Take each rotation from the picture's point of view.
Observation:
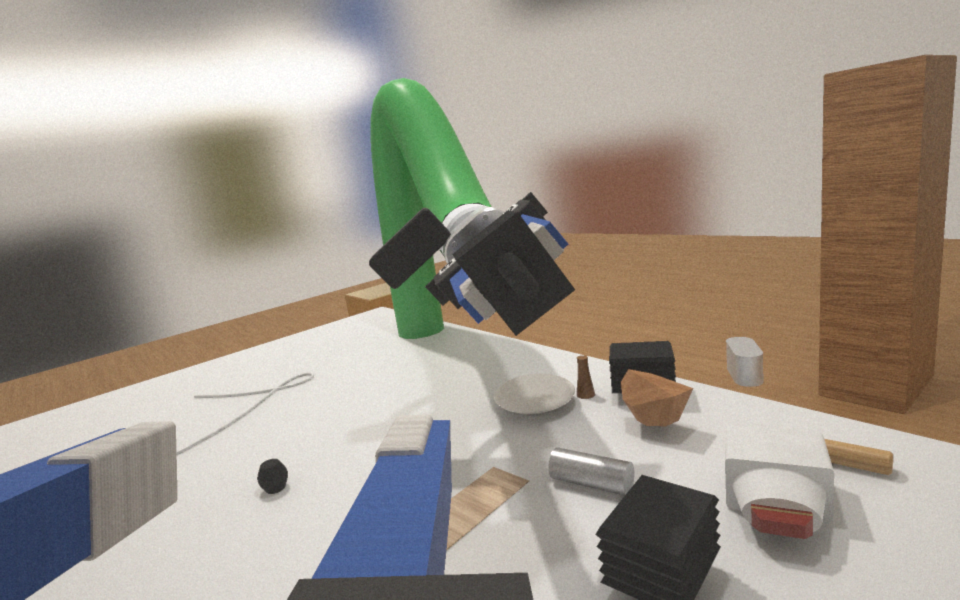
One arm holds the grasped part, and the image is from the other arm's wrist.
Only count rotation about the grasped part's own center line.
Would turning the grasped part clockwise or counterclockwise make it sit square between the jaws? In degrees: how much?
Counterclockwise, 3.6°
